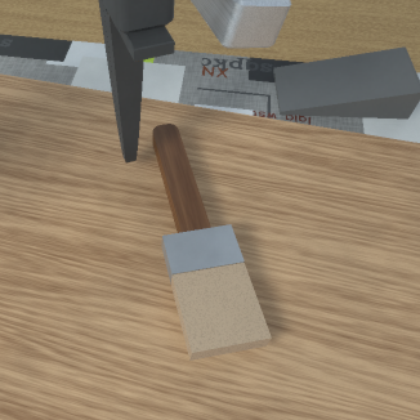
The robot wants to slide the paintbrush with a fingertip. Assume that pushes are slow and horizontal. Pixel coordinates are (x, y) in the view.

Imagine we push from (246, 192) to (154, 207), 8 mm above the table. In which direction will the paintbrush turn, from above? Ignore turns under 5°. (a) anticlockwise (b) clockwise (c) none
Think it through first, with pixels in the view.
In the view, it goes mostly left.
The center of mass is at (197, 240).
The push's line passes above the center of mass.
Pushing left, above the center of mass, turns it counterclockwise.
Answer: a
